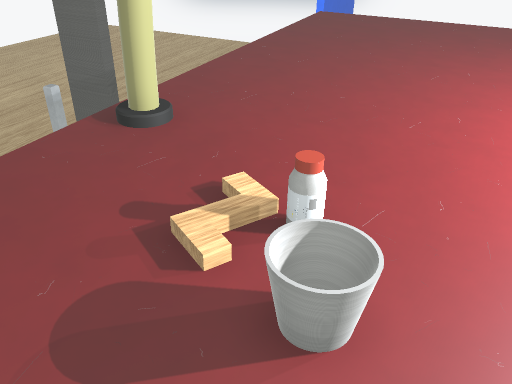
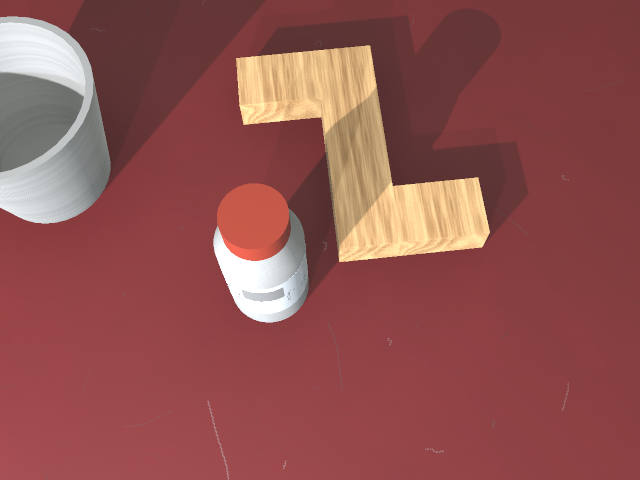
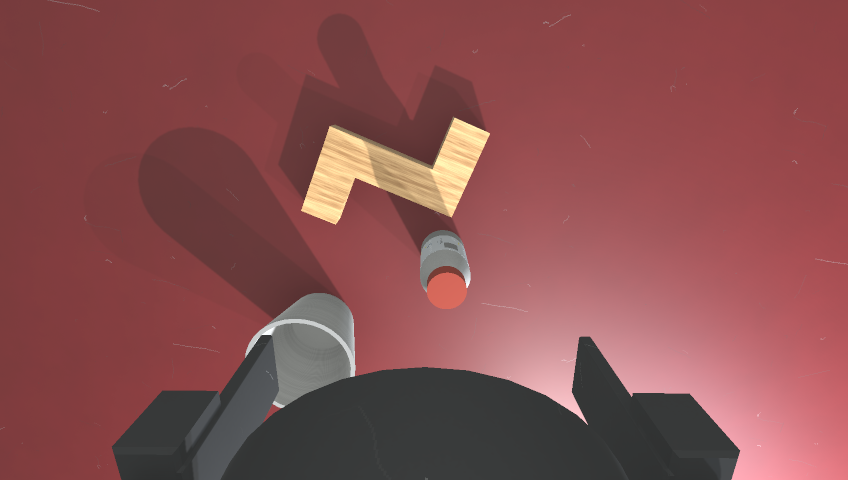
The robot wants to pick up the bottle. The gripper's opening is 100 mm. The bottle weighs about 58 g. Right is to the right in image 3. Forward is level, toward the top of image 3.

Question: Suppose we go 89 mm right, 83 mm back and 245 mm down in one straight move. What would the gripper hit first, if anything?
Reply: The bottle
